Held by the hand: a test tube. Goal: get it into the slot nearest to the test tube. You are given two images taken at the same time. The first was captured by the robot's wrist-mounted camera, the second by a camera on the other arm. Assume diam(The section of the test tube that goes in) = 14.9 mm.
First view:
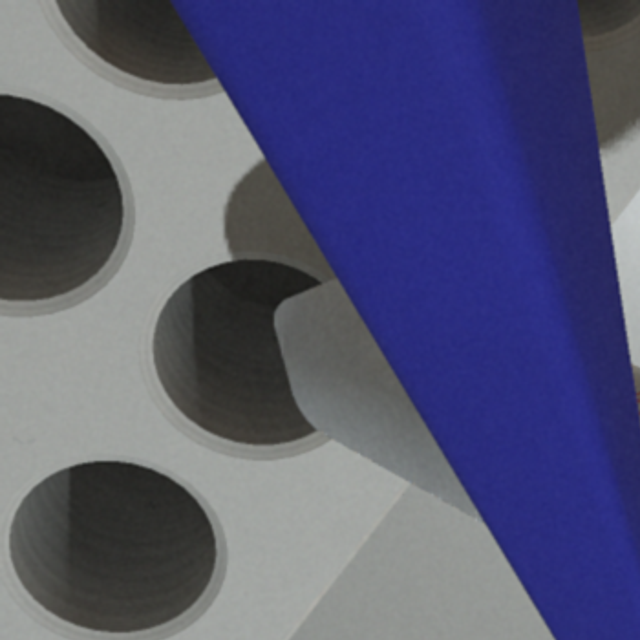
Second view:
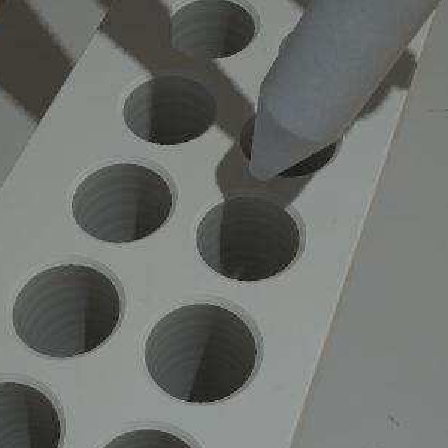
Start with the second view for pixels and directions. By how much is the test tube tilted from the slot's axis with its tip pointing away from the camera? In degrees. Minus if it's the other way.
-14
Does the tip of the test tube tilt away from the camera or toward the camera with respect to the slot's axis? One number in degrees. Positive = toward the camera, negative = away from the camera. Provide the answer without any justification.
14
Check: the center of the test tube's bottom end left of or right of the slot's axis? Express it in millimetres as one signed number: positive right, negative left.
1
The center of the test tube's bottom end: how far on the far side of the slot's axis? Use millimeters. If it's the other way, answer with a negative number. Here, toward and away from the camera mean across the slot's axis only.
7
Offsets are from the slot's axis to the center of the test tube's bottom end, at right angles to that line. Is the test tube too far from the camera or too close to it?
Too far from the camera, by 7 mm.
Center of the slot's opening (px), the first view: (257,358)
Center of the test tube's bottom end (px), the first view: (294,318)
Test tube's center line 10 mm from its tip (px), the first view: (353,346)
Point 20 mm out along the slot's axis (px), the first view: (244,444)
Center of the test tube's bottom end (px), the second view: (259,172)
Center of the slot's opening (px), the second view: (247,233)
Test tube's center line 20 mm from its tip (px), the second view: (325,73)
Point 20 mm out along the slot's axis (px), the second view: (252,152)
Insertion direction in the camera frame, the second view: [0.03, 0.46, 0.89]
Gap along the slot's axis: 7 mm
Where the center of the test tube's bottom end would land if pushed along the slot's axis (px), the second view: (257,200)
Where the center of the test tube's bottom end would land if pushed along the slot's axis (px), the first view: (297,291)
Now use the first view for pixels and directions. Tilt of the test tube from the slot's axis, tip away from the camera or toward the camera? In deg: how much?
Away, 9 deg
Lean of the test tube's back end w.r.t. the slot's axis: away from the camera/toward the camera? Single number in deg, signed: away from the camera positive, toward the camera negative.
-9
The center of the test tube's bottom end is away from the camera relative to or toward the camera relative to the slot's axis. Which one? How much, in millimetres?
Toward, 7 mm
